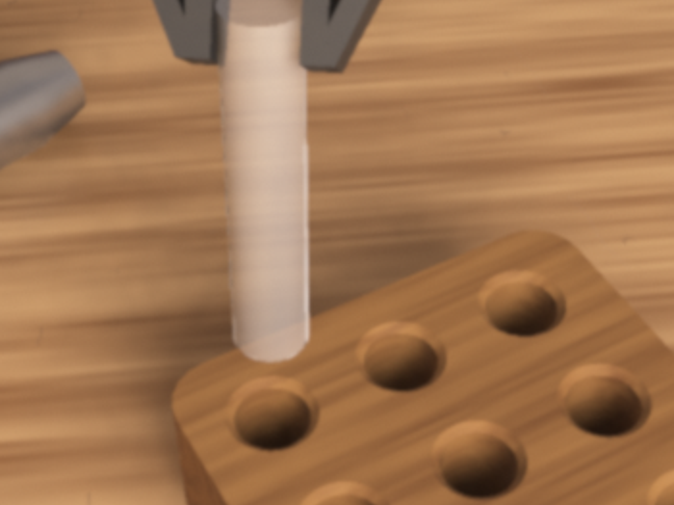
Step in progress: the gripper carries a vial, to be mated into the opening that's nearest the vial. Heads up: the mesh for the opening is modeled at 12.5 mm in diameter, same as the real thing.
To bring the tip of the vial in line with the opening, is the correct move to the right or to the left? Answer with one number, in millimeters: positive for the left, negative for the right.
0.6
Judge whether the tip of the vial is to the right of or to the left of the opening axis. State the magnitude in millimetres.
right, 0.6 mm
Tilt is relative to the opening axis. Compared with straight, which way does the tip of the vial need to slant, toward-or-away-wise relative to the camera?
Away from the camera
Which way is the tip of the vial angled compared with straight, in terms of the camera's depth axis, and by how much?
Toward the camera, 9°
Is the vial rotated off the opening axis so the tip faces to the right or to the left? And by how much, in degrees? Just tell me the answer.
left, 1°
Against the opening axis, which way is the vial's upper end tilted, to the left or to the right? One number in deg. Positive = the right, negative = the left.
1
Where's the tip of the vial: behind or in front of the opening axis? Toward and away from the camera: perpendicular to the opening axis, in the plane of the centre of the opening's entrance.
behind
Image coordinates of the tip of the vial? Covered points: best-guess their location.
(271, 339)
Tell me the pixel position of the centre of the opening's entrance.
(272, 413)
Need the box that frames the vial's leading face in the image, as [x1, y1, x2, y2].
[237, 317, 304, 361]
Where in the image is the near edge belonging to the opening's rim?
(274, 444)
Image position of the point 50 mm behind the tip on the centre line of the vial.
(261, 51)
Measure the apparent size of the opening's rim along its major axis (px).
78 px
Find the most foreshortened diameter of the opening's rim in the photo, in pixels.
61 px
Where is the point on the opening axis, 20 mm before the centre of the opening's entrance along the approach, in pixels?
(267, 332)
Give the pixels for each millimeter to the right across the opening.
6.2
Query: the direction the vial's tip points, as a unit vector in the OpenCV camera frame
[-0.01, 0.77, 0.64]
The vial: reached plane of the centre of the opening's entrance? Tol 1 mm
no
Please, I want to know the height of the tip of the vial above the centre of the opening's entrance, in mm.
17.4 mm
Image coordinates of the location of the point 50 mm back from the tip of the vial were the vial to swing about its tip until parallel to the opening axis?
(255, 86)
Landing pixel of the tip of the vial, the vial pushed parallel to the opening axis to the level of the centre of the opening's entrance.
(275, 409)
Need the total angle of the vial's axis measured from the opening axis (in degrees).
9°
